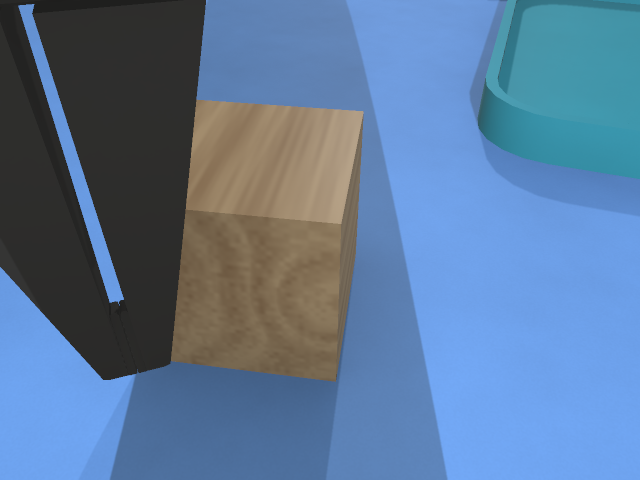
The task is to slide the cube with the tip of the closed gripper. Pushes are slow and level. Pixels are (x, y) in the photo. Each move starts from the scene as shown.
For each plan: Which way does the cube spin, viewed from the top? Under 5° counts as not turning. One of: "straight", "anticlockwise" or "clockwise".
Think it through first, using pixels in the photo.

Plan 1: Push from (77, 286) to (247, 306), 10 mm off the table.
Center of mass: (255, 234)
Looking along the push, its line passes 12 mm right of the center of mass.
Pushing on the right turns it counterclockwise.
Answer: anticlockwise

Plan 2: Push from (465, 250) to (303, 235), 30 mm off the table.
Center of mass: (255, 234)
Looking along the push, its line passes 1 mm right of the center of mass.
That leaves almost no lever to turn it.
Answer: straight
